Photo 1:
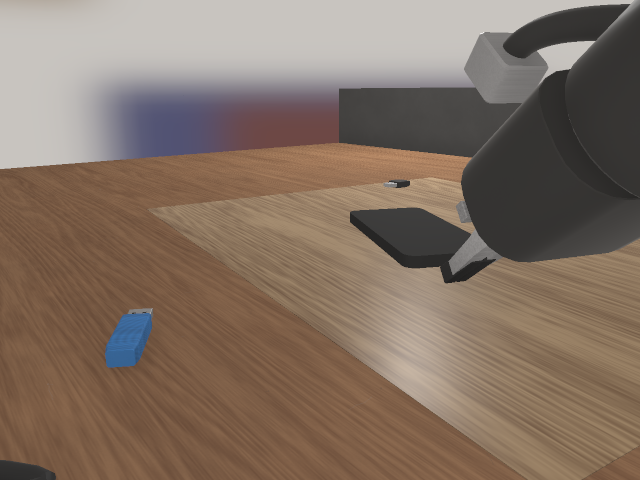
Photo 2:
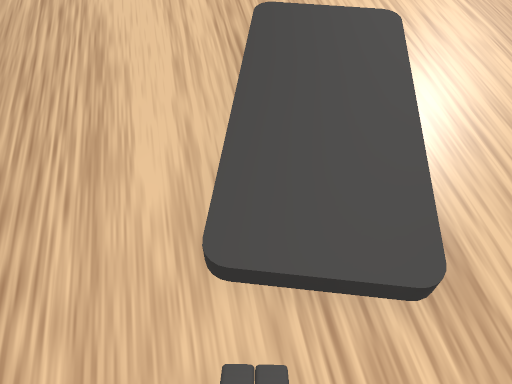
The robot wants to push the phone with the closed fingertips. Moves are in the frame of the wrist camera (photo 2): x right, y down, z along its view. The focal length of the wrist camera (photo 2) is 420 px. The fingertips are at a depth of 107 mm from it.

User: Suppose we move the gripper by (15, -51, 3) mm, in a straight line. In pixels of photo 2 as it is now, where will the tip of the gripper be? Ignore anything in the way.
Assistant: (310, 184)

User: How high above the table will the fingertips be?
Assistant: 33 mm

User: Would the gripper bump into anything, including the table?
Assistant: No.

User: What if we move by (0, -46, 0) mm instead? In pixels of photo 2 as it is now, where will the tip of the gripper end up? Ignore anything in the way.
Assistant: (254, 202)
